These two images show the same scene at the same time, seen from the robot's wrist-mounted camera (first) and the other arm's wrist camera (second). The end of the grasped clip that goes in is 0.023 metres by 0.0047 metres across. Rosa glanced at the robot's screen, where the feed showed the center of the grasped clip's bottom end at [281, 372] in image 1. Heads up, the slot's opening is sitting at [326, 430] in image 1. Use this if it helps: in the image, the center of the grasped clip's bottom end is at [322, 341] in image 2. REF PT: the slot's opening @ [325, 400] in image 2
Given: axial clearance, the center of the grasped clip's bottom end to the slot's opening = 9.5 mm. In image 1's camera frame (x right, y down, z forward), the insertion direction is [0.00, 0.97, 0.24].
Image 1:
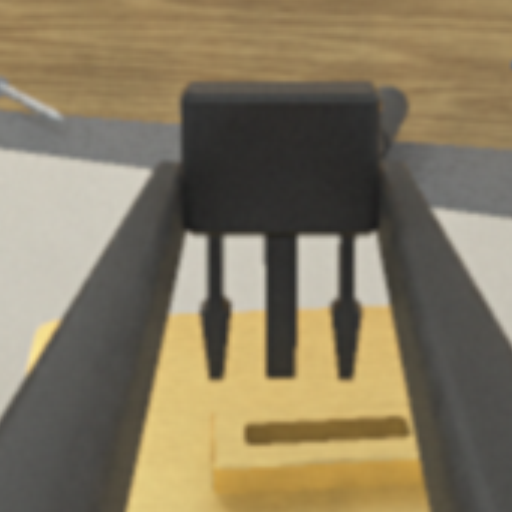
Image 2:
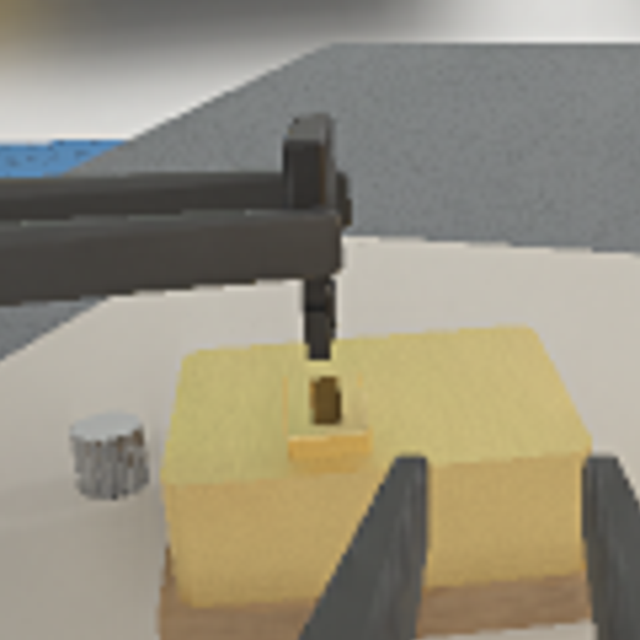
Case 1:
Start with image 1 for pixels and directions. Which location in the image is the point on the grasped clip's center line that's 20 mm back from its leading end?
[281, 242]
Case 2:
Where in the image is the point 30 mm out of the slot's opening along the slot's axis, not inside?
[328, 238]
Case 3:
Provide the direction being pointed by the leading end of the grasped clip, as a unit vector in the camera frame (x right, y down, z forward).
[0.00, 0.97, 0.24]
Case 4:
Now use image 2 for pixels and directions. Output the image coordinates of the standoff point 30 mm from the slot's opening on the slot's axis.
[314, 250]
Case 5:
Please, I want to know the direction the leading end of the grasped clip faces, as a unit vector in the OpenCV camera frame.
[0.03, 0.94, 0.34]
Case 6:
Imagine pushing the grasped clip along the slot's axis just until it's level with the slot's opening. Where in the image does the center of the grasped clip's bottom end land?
[326, 387]
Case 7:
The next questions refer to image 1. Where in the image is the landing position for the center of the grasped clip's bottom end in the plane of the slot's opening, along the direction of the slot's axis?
[281, 431]
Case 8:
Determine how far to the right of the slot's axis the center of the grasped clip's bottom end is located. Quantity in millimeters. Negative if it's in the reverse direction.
-6.6
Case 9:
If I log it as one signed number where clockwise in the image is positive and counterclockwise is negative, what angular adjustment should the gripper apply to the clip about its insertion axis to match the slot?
-5°
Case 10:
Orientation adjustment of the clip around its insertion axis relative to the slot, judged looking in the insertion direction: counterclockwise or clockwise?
counterclockwise
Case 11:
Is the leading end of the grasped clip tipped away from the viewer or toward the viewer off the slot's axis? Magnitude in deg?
0°
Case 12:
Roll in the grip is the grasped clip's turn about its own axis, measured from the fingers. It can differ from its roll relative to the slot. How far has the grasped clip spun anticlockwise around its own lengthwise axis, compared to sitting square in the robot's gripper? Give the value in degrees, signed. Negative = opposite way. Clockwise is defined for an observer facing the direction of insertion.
0
